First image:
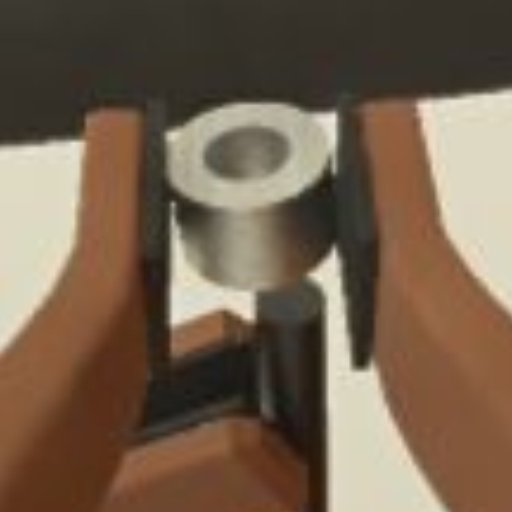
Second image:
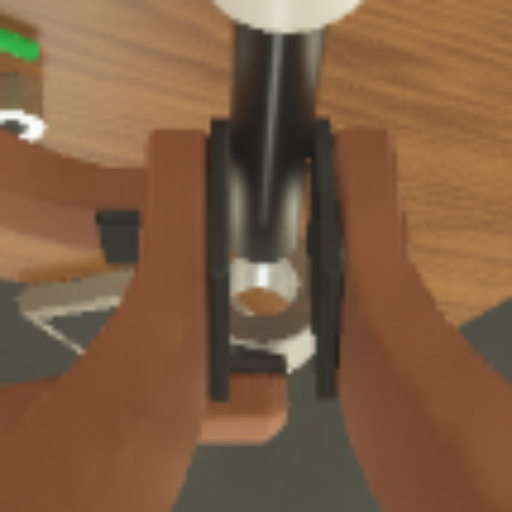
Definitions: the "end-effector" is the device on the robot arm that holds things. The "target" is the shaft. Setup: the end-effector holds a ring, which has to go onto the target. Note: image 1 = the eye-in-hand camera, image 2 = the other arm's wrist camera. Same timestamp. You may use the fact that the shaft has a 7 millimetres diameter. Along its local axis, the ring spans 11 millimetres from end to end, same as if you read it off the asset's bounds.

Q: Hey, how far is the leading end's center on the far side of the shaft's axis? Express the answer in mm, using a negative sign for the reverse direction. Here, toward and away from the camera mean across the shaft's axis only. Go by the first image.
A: -0.1
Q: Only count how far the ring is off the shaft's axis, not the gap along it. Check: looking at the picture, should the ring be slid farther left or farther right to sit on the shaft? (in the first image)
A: Farther right
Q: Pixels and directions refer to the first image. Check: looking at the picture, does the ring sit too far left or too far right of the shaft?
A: Too far left
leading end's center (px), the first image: (259, 237)
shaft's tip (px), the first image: (289, 299)
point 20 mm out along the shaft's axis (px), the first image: (282, 148)
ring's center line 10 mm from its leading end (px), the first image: (248, 159)
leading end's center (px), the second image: (260, 283)
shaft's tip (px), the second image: (263, 232)
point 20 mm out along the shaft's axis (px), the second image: (258, 294)
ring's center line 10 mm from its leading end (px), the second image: (258, 316)
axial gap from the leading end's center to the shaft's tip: 9.0 mm
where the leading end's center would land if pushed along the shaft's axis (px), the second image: (263, 255)
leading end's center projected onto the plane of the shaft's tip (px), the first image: (263, 301)
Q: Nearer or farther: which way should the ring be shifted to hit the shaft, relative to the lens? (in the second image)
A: Farther
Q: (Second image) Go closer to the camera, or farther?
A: Farther.
